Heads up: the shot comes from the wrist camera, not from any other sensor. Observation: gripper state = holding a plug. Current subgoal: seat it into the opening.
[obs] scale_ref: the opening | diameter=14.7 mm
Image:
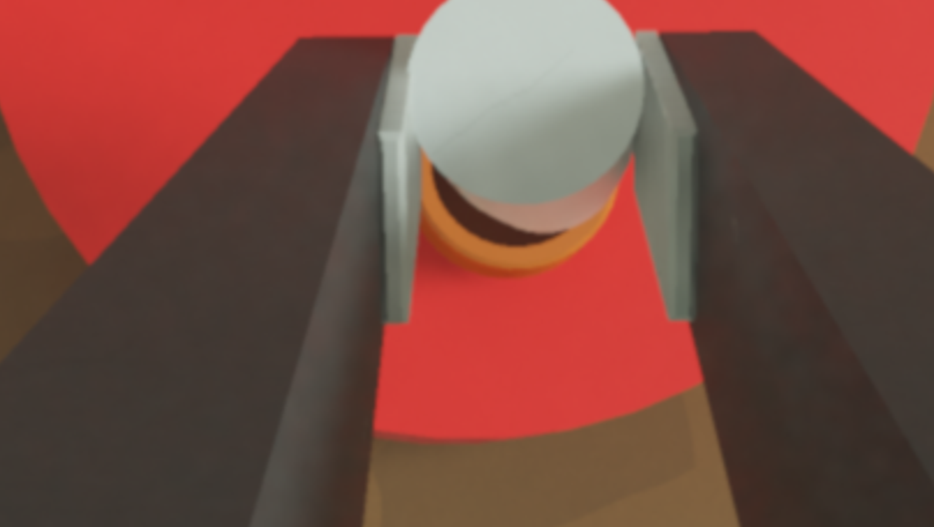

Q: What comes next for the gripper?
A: Swing the plug's top 9° to the right, pivoting on its bottom. Move the plug 1 mm to the left and 2 mm toward the top of the picture. Then slide it straight in.
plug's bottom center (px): (544, 154)
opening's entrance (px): (515, 162)
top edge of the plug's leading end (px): (543, 78)
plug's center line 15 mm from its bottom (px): (532, 116)
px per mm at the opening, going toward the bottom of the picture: 11.4
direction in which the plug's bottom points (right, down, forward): [0.11, 0.20, 0.97]
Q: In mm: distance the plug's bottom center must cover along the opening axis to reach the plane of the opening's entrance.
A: Hard to tell when looking along the axis: probably 9 to 26 mm. A side view would help.
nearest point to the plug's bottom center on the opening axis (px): (537, 122)
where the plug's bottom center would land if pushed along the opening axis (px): (521, 191)
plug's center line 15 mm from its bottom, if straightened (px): (567, 117)
